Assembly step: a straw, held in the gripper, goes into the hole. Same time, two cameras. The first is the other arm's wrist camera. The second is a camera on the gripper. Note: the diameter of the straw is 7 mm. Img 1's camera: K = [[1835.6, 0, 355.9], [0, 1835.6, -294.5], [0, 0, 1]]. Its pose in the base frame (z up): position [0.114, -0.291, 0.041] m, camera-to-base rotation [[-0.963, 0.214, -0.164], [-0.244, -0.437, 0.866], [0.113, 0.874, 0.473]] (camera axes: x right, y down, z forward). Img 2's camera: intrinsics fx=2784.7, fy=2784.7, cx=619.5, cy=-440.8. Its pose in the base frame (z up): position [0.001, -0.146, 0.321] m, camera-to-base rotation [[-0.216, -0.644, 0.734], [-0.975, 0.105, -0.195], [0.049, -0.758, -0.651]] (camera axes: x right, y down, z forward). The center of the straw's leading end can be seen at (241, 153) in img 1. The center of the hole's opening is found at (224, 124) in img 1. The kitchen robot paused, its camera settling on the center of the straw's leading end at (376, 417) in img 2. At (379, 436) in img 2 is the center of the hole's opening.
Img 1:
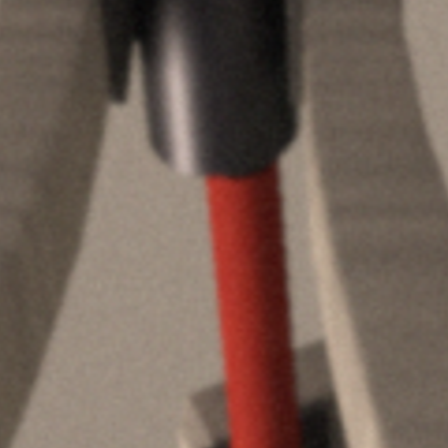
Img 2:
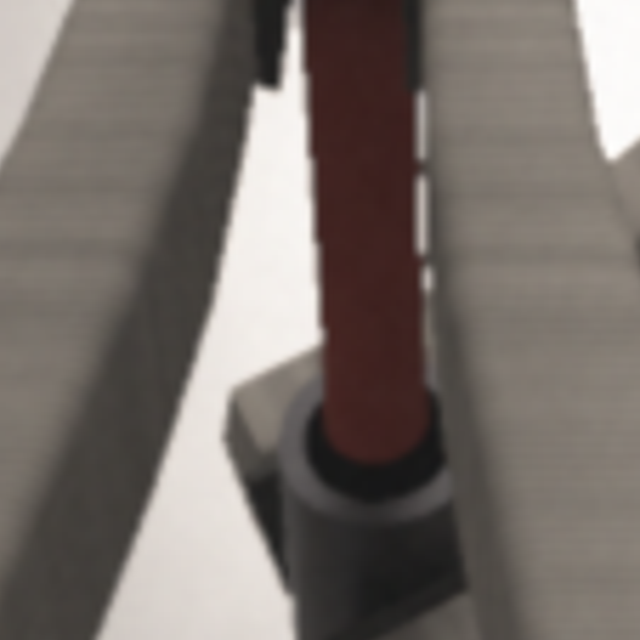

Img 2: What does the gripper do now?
Shift the straw 1.4 mm to the far side. Then slide it straight in.

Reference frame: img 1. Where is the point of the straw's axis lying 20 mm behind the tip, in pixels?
(255, 313)

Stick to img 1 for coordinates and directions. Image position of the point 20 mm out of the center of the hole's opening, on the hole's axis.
(239, 288)

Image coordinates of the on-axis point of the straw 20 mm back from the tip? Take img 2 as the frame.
(366, 220)

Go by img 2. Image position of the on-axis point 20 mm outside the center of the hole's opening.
(370, 245)

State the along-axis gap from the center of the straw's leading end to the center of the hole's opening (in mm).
4.0

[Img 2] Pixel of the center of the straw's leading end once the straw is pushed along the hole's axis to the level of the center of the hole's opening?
(378, 454)

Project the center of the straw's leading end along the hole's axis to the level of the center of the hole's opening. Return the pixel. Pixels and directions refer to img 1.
(238, 119)
